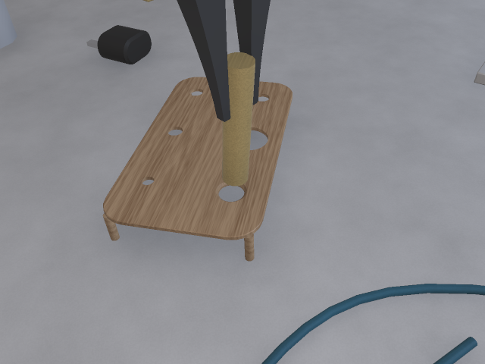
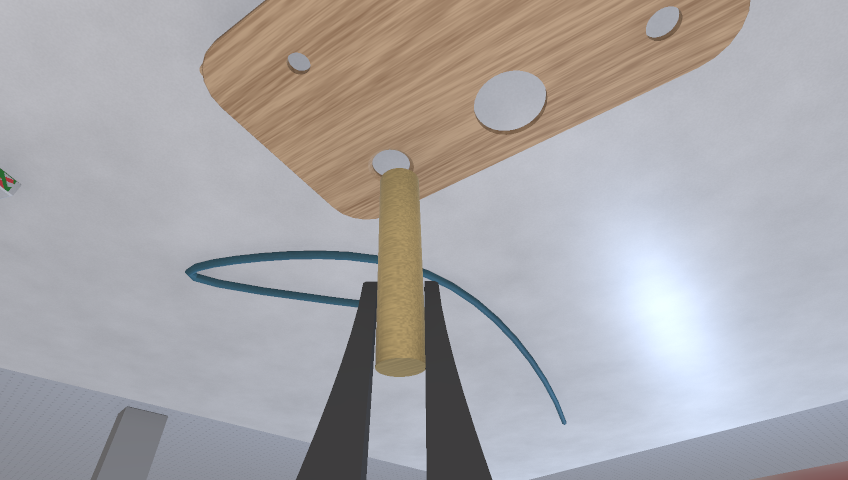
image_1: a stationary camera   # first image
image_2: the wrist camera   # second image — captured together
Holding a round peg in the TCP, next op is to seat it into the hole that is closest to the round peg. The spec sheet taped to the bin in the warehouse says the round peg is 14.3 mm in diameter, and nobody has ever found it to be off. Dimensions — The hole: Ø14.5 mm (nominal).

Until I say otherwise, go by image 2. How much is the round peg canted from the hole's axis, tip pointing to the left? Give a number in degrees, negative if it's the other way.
1

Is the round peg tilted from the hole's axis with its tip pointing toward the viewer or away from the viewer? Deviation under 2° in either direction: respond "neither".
Toward

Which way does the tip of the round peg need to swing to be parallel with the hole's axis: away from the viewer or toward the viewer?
Away
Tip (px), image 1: (235, 177)
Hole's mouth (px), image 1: (231, 190)
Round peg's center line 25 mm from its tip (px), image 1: (236, 141)
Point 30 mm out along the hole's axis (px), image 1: (228, 148)
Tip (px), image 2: (399, 181)
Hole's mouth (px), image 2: (391, 167)
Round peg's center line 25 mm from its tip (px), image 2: (399, 235)
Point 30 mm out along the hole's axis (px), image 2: (388, 224)
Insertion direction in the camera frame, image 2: [-0.02, -0.75, 0.66]
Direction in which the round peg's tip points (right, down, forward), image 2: [-0.04, -0.80, 0.59]
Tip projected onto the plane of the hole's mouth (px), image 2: (399, 167)
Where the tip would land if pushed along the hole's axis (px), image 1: (235, 188)

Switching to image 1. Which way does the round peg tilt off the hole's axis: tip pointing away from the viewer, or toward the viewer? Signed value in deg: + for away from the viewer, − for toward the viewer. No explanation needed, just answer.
3

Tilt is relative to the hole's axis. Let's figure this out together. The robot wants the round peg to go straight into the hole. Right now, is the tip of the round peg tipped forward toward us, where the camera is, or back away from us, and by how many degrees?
Back away from us, 3 degrees.

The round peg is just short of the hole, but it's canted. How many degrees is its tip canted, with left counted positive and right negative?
+4°

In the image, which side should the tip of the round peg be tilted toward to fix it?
Right

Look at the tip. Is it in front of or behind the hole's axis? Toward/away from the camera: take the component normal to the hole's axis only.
Behind

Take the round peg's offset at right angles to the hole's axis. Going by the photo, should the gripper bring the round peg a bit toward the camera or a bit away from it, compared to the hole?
A bit toward the camera, 2 mm.
